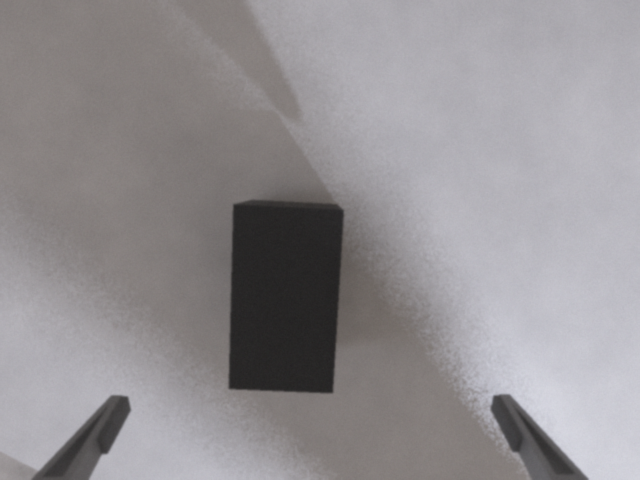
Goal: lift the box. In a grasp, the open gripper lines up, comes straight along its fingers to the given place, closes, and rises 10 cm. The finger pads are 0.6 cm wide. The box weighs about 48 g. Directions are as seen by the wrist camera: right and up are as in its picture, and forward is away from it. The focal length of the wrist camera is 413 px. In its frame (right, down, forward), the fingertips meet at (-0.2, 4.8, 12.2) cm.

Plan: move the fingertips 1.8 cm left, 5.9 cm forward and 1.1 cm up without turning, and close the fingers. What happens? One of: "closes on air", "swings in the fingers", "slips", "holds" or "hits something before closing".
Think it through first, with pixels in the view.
Open fingertips: (150, 324) and (394, 324)
Their height above the table: 4.8 cm
Way in: clear.
The fingers overlap it by 0.5 cm from their tips.
Width at the pads: 4.5 cm
Once gripped, the pads press on it about 5° from head-on.
Weight: about 48 g
Center of mass: (288, 286)
The pads can hold that.
Answer: holds

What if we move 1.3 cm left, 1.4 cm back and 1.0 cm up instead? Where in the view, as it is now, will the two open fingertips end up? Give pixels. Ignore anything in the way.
(54, 383) and (463, 382)

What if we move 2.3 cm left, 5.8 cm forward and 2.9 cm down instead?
(139, 417) and (384, 416)

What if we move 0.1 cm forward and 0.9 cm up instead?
(132, 369) and (489, 368)

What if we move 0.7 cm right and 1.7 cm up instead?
(153, 342) and (514, 343)

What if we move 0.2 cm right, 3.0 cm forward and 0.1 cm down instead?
(173, 371) and (462, 371)

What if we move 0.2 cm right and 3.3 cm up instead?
(136, 288) and (497, 288)
